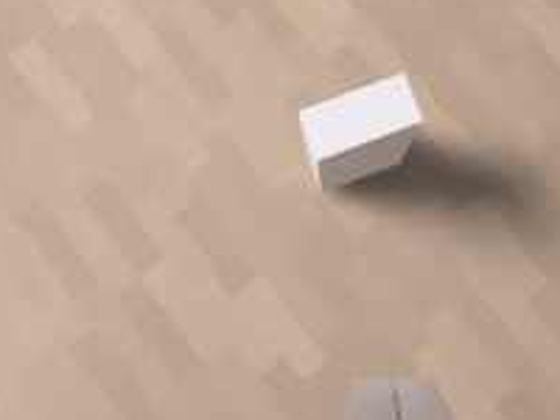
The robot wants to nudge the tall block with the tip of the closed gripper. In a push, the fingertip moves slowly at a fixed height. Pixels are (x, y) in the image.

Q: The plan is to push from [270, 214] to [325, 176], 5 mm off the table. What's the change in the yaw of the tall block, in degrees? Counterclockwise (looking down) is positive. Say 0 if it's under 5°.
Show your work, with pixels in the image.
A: In the image, it goes mostly right.
The center of mass is at [356, 141]. Projected to the push's height, it's at [354, 157].
The push's line passes through the center of mass.
Pushing right, through the center of mass, slides it with almost no turn.
Answer: 0
